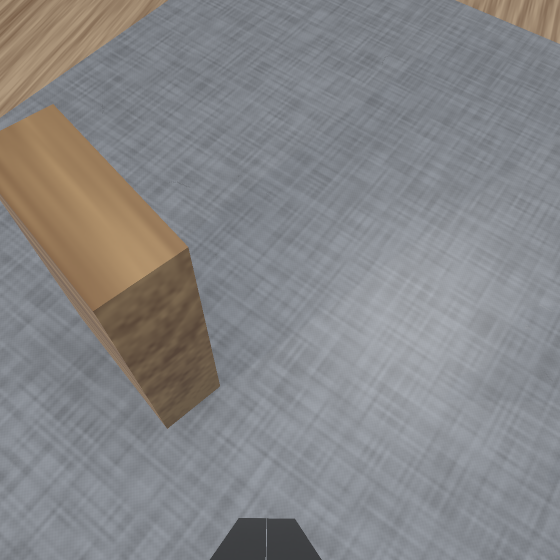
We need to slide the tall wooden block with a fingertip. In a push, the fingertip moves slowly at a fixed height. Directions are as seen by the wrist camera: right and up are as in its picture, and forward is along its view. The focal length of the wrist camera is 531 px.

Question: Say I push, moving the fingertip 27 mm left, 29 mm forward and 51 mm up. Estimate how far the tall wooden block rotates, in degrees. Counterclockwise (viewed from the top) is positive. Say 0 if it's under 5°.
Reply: 10

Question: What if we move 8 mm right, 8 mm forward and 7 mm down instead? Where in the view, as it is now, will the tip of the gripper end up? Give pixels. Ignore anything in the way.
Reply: (298, 537)

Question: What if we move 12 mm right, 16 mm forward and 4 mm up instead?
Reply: (311, 485)

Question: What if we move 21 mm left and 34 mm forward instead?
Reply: (203, 476)

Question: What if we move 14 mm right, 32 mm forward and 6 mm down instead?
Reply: (314, 498)

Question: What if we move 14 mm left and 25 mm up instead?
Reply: (212, 428)

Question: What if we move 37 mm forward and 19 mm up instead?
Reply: (269, 413)

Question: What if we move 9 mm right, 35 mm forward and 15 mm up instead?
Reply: (296, 427)
